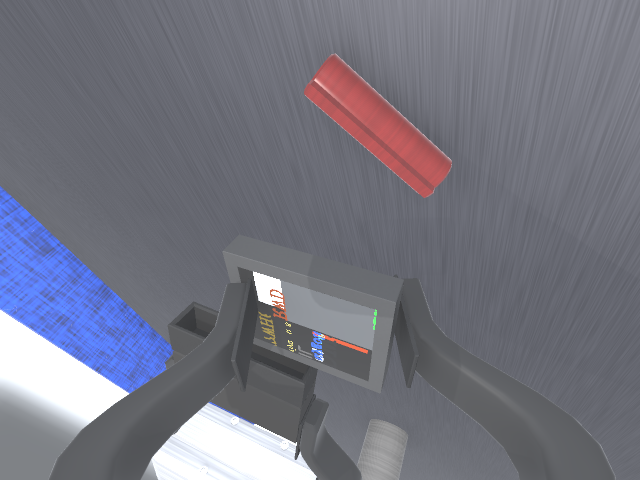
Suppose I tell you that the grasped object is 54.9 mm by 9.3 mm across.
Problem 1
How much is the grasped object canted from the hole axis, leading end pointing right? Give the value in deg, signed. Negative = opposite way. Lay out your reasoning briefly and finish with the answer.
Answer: Leading end at [313, 355]
30 mm back along its center line: [310, 302]
If it were straight, that would be at [323, 297]
The difference has a component of 13.0 px left
At about 3.02 px/mm, that's 13.0 / 3.02 = 4.3 mm
Its back end leans asin(4.3 / 30) = 8° that way, so its leading end points right
=> 8
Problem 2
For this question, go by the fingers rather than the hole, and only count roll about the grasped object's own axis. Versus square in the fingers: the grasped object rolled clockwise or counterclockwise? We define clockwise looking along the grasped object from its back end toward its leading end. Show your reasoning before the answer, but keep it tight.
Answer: Across its leading end, its midline runs from [252, 332] to [384, 382]
Square in the fingers, that would run from [241, 357] to [385, 353]
So it's rolled about 25° clockwise
=> Clockwise
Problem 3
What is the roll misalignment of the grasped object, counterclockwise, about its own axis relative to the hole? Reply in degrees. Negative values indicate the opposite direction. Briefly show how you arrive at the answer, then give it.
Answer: Across its leading end, its midline runs from [252, 332] to [384, 382]
Matched to the hole, that would run from [251, 333] to [384, 380]
So it's rolled about 2° clockwise
=> -2
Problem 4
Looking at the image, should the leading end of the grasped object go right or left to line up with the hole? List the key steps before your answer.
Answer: Leading end at [313, 355], hole at [243, 338]
Gap along the axis ≈ 4.4 mm
Pushed straight in, it lands at [312, 362]
Its miss has a component of 70.8 px right
Scale that way ≈ 2.54 px/mm
Offset = 70.8 / 2.54 = 27.9 mm
=> Left
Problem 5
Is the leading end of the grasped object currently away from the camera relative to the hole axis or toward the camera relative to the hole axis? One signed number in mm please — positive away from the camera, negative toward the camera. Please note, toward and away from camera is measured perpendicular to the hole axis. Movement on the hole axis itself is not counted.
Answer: -10.5
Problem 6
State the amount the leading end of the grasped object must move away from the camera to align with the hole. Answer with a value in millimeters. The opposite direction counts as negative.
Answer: 10.5
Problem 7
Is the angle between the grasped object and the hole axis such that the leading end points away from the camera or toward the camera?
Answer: Away
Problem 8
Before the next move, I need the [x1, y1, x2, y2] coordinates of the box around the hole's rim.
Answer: [175, 305, 313, 377]
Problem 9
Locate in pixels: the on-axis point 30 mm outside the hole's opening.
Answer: [242, 281]
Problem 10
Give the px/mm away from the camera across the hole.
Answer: 2.0
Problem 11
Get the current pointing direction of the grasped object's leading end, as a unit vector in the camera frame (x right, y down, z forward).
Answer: [0.02, 0.78, 0.62]
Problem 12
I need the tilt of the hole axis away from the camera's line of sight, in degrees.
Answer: 41°
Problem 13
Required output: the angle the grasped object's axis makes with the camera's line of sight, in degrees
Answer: 33°
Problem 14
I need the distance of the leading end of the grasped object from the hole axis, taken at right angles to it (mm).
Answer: 29.8 mm
